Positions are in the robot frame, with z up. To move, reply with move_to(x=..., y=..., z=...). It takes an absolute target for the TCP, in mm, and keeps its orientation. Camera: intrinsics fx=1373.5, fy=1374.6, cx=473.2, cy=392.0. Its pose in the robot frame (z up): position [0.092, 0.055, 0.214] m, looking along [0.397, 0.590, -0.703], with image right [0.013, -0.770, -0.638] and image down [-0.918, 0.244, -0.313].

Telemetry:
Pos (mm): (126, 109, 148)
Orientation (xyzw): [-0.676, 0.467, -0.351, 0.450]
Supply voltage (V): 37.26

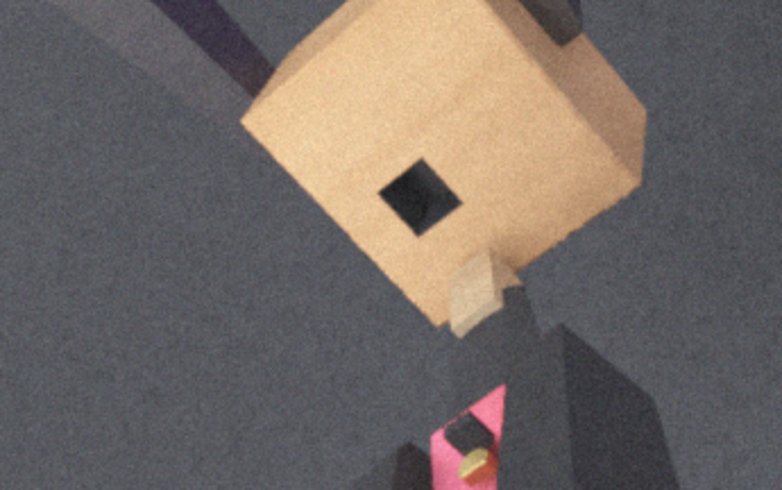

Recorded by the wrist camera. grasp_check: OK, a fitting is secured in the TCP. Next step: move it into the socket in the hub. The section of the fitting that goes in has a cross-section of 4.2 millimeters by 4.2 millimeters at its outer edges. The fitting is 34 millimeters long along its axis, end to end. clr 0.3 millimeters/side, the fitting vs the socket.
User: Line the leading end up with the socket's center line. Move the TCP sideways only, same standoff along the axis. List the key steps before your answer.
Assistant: Now at (126, 109, 148)
Move by (4, 1, 7)
x: 126 + 4 = 130
y: 109 + 1 = 110
z: 148 + 7 = 155
=> move_to(x=130, y=110, z=155)
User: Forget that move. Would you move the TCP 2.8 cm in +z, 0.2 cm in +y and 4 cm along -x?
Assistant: move_to(x=86, y=111, z=176)
